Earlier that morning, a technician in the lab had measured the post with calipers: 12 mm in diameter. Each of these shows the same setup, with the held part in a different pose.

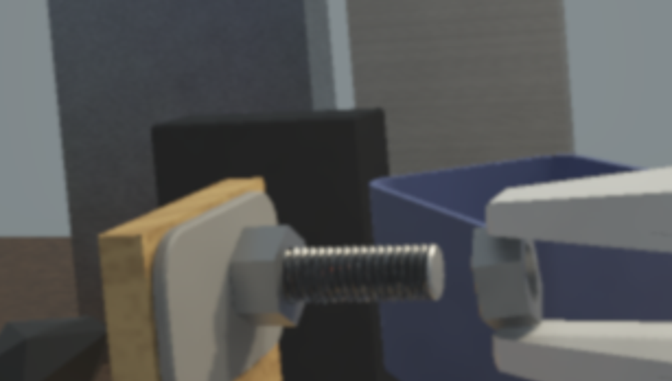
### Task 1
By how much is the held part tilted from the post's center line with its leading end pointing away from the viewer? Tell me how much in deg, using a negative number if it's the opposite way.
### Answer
-1
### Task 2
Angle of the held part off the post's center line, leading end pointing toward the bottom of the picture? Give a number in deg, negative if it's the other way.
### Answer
6
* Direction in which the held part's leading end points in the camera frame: [-0.96, 0.17, 0.23]

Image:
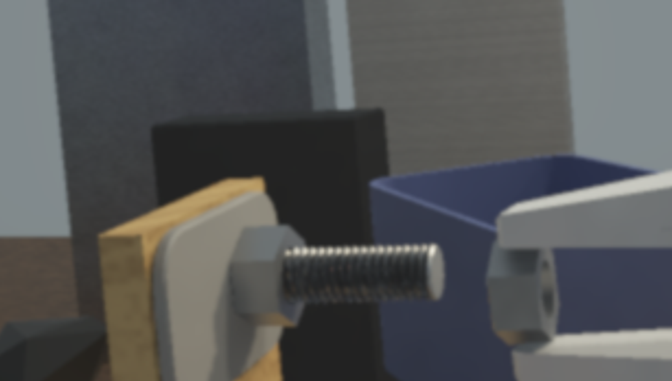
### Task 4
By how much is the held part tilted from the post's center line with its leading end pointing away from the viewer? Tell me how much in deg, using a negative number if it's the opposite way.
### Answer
2
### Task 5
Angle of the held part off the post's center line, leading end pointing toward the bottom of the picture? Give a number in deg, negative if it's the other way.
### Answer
2
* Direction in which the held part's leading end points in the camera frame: [-0.95, 0.10, 0.29]

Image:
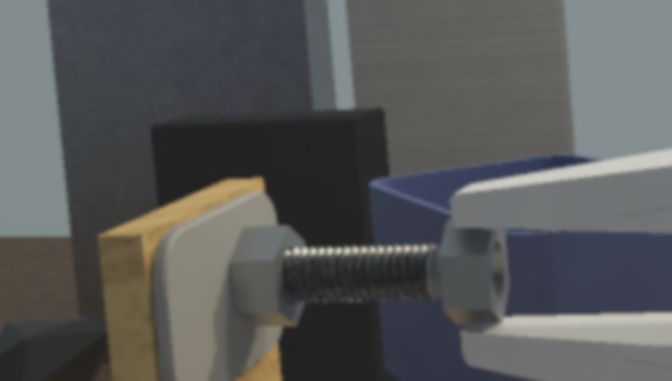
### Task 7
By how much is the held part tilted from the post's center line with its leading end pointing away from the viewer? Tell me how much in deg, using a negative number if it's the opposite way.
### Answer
0
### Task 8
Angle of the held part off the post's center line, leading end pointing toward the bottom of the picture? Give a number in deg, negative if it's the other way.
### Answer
0
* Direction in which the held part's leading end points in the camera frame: [-0.96, 0.06, 0.26]
